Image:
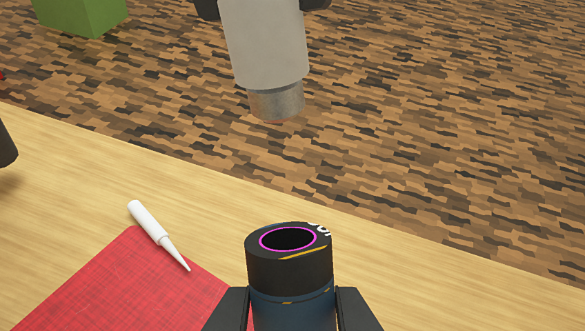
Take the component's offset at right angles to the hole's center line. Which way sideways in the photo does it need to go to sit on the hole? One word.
left

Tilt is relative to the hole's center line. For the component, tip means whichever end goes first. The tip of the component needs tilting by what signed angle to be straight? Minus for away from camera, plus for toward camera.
+20°

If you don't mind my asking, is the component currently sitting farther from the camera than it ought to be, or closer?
farther

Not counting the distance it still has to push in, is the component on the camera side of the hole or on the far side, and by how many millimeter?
On the far side, 2.3 mm.

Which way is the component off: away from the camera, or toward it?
away

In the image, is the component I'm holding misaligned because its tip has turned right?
Yes

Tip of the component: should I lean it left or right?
Left.
